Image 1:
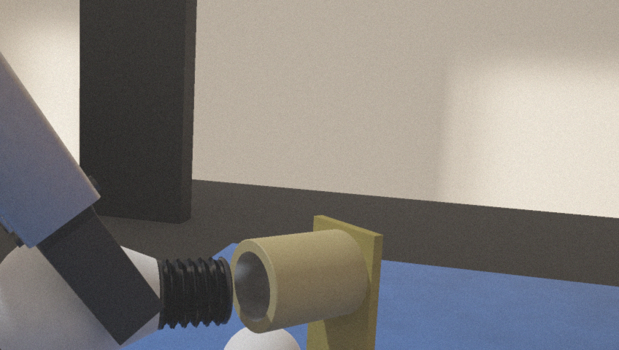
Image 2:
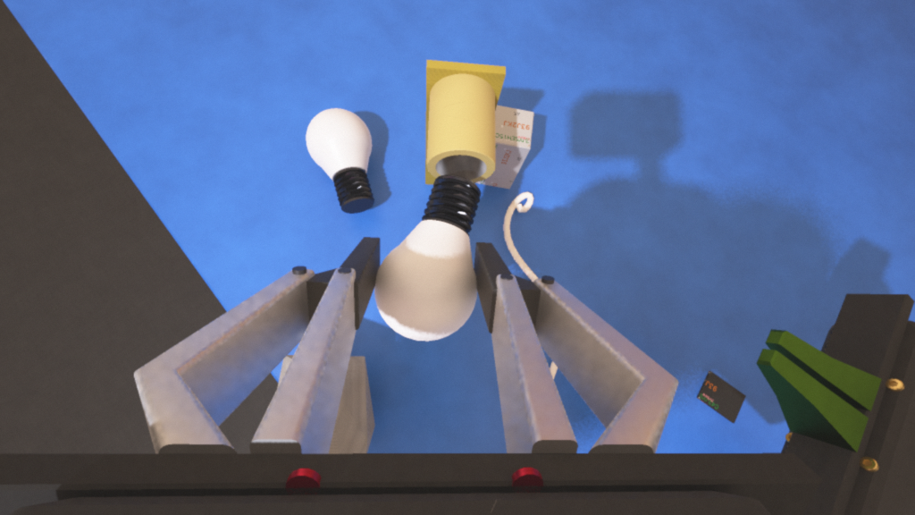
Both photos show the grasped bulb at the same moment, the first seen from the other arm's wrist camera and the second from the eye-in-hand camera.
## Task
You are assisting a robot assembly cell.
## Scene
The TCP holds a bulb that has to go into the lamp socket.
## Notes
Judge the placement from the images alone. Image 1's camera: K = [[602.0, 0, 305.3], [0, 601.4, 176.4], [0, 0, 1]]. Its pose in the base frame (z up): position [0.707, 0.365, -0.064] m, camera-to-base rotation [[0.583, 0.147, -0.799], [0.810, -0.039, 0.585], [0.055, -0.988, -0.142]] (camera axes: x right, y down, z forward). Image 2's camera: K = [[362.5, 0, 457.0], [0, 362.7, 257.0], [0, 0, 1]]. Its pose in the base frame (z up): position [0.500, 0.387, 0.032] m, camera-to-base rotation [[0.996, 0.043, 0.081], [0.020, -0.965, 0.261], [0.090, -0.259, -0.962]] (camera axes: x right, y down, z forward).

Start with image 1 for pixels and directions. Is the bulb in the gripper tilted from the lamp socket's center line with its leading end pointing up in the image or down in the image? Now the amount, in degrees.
down, 5.9°
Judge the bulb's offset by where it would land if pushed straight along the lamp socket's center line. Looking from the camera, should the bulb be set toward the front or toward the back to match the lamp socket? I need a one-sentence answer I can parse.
It should be set toward the front.
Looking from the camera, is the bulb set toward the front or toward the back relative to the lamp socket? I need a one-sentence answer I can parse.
It is set toward the back.
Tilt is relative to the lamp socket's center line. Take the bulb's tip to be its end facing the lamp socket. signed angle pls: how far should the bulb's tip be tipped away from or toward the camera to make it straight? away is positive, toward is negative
+13.4°
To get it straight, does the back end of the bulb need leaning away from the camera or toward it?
Toward the camera
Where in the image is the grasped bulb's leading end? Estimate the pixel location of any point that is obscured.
[225, 290]
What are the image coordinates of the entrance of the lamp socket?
[251, 286]
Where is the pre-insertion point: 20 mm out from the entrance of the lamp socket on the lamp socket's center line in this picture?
[204, 294]
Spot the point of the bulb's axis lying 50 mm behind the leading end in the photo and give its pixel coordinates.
[84, 298]
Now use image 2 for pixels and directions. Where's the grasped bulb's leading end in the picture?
[458, 187]
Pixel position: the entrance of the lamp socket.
[461, 168]
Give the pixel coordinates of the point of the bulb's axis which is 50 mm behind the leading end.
[430, 277]
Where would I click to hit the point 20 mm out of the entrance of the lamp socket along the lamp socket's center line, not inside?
[460, 203]
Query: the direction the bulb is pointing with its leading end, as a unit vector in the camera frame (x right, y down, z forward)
[0.27, -0.92, 0.28]
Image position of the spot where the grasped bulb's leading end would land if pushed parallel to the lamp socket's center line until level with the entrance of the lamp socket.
[458, 168]
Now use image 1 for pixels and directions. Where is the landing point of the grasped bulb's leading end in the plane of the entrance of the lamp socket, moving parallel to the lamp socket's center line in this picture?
[249, 286]
